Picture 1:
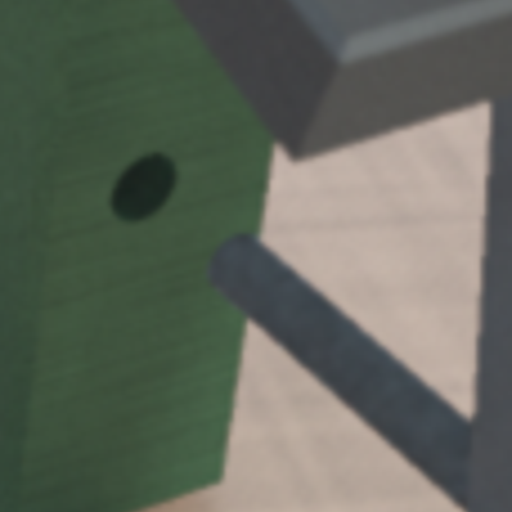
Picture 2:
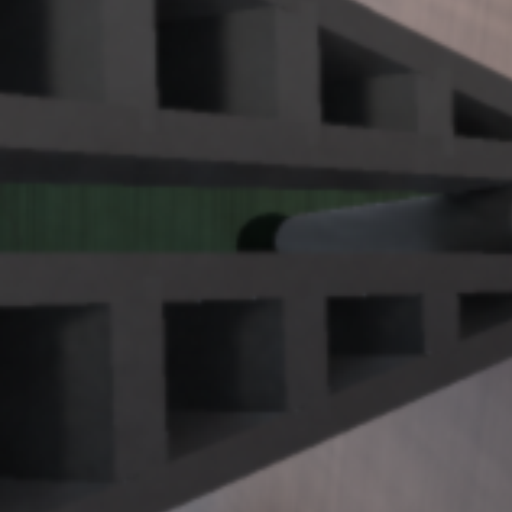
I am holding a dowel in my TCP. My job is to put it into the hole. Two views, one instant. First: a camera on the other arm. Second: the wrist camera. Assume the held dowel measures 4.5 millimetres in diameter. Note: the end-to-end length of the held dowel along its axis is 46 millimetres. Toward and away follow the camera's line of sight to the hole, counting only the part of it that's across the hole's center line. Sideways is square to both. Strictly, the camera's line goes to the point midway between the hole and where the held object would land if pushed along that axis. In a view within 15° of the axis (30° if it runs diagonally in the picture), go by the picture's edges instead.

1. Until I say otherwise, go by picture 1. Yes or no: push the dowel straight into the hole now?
Yes. It's lined up and straight, so guide it straight in.
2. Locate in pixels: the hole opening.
(143, 188)
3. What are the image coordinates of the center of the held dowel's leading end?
(234, 261)
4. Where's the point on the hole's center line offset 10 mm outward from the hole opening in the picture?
(228, 265)
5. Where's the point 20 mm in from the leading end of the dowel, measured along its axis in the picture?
(428, 431)
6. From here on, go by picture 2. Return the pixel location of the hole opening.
(273, 245)
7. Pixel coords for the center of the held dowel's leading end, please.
(307, 241)
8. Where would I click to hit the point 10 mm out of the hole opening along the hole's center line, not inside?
(314, 241)
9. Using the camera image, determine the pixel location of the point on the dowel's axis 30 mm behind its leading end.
(450, 226)
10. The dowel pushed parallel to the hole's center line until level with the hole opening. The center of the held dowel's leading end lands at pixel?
(264, 245)
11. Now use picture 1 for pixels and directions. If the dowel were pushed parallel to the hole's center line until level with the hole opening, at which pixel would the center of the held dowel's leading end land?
(144, 180)
